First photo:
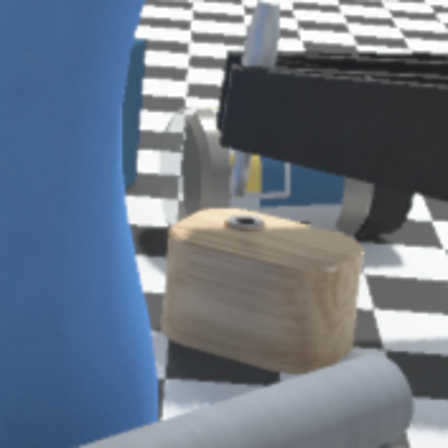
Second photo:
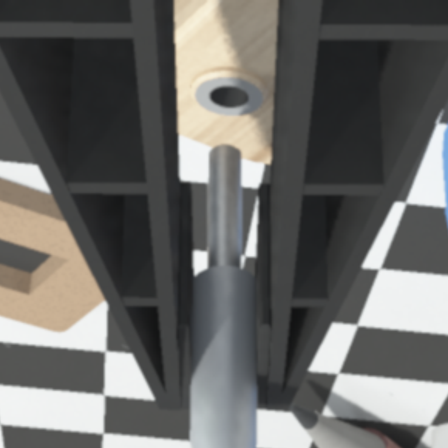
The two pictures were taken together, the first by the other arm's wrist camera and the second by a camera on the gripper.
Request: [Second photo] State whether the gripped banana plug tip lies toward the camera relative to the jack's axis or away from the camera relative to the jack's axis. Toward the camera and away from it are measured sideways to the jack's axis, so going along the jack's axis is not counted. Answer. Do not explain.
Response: away

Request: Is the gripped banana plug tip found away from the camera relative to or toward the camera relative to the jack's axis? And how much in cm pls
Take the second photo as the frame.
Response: away, 0.3 cm

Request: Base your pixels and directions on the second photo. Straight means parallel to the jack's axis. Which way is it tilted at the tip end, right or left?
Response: left

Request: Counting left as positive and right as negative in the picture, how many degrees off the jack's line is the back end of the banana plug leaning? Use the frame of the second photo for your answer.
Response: -3°

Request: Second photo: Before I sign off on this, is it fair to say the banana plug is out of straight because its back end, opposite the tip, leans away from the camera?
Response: No

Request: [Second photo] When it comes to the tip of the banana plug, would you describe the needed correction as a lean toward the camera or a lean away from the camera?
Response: Toward

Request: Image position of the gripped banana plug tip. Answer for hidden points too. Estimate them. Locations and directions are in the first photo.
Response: [236, 195]

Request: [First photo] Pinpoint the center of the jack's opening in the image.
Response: [245, 220]

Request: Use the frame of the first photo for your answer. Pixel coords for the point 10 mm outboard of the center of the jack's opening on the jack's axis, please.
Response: [249, 178]

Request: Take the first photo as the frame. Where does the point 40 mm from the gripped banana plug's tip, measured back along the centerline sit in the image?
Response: [265, 23]

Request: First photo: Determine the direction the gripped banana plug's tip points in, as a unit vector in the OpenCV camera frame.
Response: [-0.16, 0.93, 0.32]

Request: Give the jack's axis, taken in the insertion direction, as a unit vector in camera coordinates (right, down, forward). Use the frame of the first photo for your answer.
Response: [-0.09, 0.96, 0.27]

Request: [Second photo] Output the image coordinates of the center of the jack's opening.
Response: [229, 96]

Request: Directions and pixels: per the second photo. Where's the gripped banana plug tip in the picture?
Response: [225, 150]

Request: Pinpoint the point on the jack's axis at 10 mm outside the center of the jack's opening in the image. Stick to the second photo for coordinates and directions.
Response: [223, 170]

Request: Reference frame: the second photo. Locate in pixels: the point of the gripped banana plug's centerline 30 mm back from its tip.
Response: [224, 376]

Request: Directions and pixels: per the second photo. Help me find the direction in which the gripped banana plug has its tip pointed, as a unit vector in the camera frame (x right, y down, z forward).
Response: [0.00, -0.91, 0.42]

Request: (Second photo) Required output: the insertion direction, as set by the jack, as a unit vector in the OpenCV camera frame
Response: [0.07, -0.93, 0.36]

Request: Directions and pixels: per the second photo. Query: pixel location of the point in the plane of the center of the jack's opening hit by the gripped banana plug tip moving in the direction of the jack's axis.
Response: [228, 109]

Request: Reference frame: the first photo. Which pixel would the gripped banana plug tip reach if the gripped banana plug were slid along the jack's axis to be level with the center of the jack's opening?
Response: [233, 219]

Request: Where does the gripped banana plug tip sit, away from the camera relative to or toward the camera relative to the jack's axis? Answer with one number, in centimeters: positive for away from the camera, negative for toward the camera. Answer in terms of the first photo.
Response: 0.0

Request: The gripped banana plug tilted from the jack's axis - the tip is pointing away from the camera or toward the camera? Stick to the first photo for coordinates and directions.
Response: away
